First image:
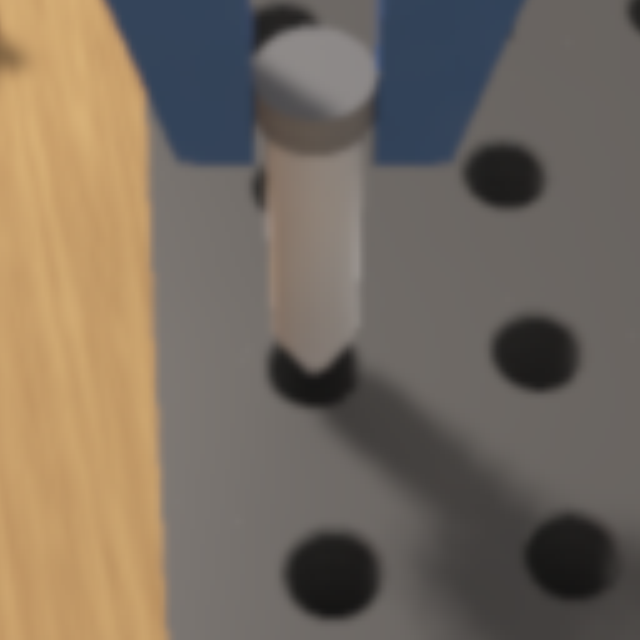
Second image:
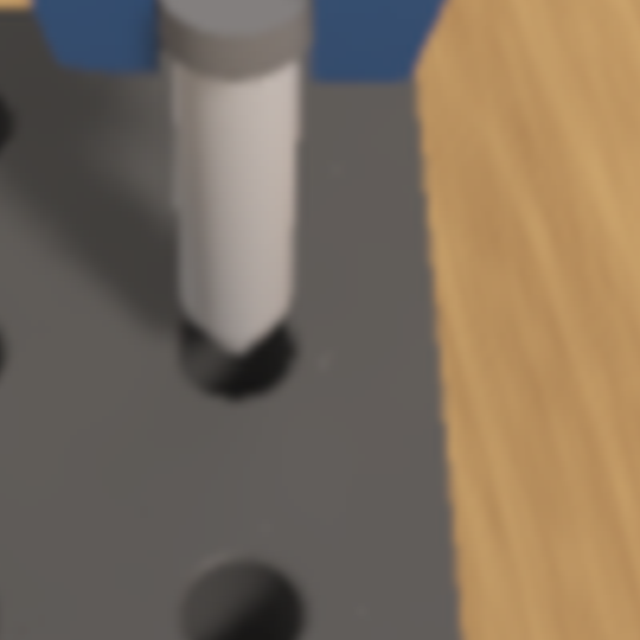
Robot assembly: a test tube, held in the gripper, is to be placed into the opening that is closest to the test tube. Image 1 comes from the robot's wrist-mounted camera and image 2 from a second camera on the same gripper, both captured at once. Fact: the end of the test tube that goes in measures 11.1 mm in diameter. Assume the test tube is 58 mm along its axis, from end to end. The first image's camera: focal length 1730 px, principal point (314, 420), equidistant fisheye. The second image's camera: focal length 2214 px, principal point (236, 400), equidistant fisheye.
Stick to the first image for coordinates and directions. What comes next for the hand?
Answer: It's lined up and straight, so push it straight in.

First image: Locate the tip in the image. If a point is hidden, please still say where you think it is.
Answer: (314, 362)

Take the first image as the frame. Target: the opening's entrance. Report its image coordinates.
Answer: (314, 366)

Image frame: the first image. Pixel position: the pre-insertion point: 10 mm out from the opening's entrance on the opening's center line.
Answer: (314, 326)

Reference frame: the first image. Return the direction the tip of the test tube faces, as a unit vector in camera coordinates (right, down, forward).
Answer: [0.00, 0.50, 0.86]

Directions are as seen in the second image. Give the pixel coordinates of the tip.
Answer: (235, 341)

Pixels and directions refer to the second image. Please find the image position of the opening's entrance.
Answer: (236, 346)

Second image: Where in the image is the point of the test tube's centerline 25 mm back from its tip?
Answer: (235, 203)

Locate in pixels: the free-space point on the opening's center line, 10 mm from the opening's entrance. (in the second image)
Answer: (236, 294)

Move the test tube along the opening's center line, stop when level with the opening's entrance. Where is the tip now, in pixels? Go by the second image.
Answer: (235, 346)

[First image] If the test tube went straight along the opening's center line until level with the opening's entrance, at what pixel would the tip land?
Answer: (314, 366)

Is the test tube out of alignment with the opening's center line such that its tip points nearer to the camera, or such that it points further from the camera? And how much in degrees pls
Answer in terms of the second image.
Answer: 0.2 degrees further
